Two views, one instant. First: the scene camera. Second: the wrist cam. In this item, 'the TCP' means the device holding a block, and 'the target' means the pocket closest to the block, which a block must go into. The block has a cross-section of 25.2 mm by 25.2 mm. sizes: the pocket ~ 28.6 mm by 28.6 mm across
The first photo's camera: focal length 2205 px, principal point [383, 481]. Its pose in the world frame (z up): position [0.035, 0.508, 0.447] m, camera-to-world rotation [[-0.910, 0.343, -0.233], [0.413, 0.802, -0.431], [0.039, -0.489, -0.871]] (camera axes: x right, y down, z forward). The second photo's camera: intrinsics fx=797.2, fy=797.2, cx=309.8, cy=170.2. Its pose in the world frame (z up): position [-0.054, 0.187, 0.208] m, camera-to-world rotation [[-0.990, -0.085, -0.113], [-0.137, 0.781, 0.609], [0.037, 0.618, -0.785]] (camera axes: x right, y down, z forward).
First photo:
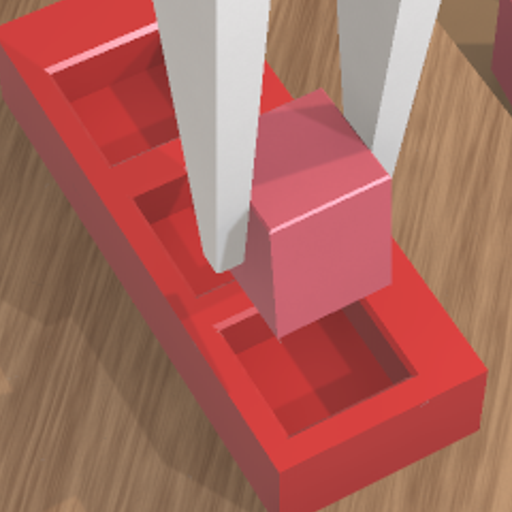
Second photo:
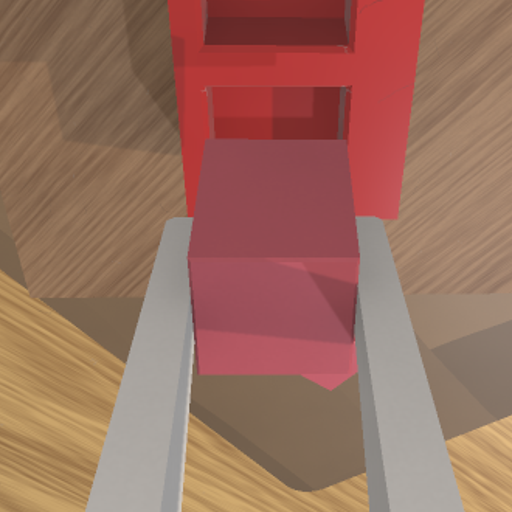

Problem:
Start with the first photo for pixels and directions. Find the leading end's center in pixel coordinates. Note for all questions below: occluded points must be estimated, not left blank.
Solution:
[302, 267]
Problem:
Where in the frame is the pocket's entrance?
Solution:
[315, 350]
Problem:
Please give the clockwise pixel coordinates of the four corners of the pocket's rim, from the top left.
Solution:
[219, 327], [340, 271], [411, 373], [288, 432]
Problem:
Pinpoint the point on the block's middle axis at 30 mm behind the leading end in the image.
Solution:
[296, 168]
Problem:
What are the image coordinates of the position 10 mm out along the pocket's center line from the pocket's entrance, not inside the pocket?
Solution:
[315, 323]
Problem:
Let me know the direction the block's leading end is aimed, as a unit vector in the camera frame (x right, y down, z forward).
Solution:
[0.00, 0.53, 0.85]
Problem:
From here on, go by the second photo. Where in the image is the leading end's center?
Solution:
[276, 194]
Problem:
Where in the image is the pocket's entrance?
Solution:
[276, 146]
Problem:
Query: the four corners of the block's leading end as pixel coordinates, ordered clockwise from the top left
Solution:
[208, 139], [343, 140], [337, 243], [214, 243]
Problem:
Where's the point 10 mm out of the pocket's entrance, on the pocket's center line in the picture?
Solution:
[276, 175]
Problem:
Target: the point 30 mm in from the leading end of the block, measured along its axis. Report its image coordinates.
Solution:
[274, 307]
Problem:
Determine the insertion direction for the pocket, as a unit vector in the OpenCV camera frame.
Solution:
[-0.04, -0.62, 0.79]
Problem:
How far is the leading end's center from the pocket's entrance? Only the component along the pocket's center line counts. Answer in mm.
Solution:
23 mm
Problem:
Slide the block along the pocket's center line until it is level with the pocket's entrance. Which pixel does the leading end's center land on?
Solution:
[275, 125]
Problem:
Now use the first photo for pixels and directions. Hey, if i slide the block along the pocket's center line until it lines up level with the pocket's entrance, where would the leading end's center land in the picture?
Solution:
[301, 331]
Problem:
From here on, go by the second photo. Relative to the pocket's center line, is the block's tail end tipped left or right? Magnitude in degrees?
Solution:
Left, 1 degree
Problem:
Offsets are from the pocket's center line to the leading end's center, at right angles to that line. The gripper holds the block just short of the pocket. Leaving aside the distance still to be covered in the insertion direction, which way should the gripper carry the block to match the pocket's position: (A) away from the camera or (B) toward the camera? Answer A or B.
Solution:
A
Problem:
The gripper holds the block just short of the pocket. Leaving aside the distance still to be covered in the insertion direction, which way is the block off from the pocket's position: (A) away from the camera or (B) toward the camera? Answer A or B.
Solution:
B
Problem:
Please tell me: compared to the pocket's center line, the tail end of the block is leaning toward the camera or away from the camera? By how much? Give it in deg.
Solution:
Toward, 3 degrees
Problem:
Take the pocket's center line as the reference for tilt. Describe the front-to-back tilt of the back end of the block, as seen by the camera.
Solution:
Leaning toward the camera
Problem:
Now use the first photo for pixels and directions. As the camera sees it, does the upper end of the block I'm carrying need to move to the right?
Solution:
Yes
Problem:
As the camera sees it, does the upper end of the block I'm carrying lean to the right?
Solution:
No
